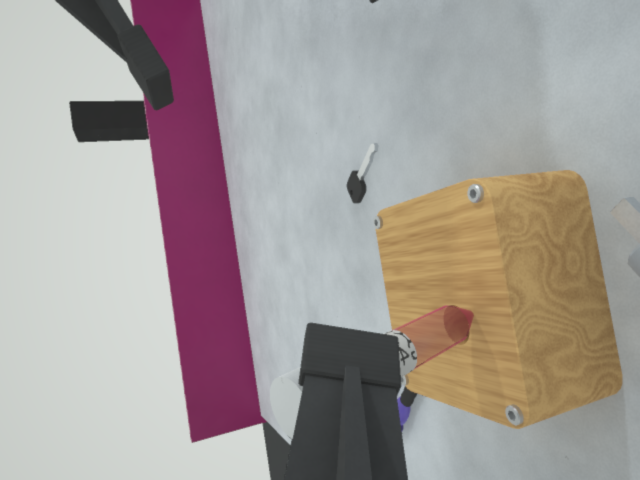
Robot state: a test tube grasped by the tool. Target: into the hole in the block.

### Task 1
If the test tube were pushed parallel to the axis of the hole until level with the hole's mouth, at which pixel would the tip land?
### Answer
[472, 313]
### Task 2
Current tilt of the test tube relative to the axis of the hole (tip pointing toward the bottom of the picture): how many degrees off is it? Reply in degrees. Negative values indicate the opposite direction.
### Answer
-8
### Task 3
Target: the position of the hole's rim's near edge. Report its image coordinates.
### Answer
[468, 322]
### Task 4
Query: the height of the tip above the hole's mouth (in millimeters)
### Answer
1.2
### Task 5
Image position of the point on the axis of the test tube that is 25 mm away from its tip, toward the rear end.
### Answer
[428, 336]
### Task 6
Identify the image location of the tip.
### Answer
[469, 314]
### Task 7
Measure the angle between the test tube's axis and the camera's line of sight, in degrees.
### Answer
35
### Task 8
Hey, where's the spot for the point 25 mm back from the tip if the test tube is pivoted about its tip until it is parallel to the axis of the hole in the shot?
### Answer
[408, 328]
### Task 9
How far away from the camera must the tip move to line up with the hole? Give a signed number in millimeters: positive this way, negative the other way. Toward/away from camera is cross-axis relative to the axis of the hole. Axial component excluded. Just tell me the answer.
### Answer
11.1
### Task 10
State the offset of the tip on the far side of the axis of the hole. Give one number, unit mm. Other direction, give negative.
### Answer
-11.1
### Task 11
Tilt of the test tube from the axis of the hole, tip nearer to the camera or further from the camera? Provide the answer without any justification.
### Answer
Further
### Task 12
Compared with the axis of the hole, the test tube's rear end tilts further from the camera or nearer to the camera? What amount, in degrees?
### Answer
18° nearer
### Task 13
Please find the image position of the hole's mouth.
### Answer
[456, 324]
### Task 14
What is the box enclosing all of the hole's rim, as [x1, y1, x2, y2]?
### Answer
[443, 305, 469, 345]
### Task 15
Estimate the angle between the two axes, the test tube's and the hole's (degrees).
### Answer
20
